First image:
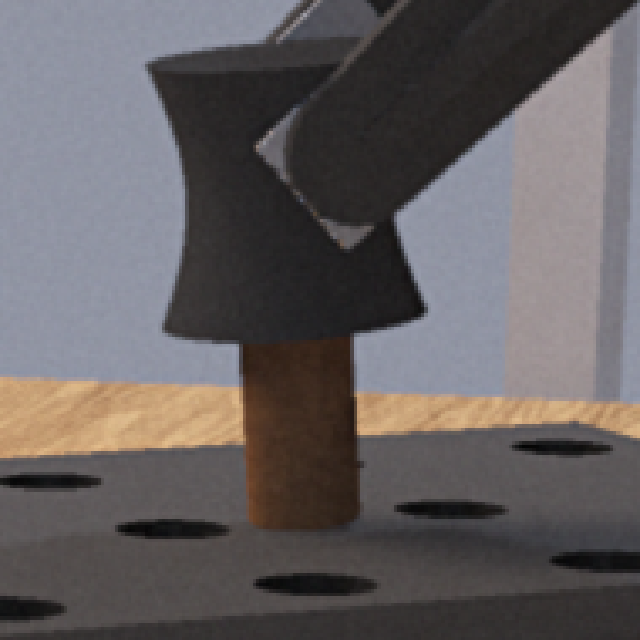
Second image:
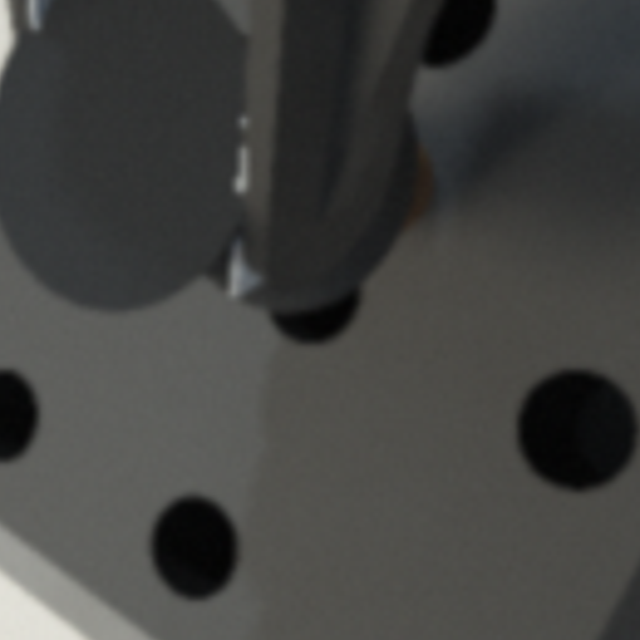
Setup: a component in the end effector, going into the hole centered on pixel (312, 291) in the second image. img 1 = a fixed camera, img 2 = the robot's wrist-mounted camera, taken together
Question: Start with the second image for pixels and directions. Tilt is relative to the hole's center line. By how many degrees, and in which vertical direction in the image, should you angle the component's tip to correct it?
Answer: 5° down

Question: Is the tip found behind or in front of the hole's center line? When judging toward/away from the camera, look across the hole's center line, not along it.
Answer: in front
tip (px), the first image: (305, 518)
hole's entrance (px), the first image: (172, 529)
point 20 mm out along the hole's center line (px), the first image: (176, 339)
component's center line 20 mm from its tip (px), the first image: (295, 331)
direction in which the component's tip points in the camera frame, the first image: [0.09, 0.95, 0.31]
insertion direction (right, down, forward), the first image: [0.00, 0.96, 0.28]
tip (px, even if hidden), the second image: (384, 184)
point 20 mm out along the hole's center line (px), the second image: (221, 272)
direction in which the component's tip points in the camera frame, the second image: [0.58, -0.02, 0.82]
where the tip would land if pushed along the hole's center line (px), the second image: (387, 185)
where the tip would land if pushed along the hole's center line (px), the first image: (304, 525)
